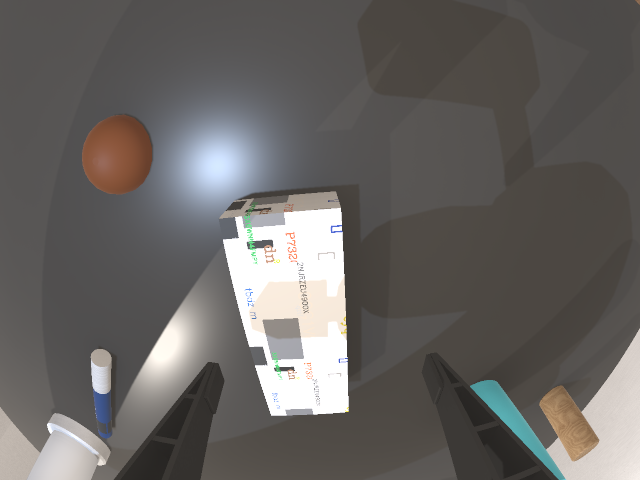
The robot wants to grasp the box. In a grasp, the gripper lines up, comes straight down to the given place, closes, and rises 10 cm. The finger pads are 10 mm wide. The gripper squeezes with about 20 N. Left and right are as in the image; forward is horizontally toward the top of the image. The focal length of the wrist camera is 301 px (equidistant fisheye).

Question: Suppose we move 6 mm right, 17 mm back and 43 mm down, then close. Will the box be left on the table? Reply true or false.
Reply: true
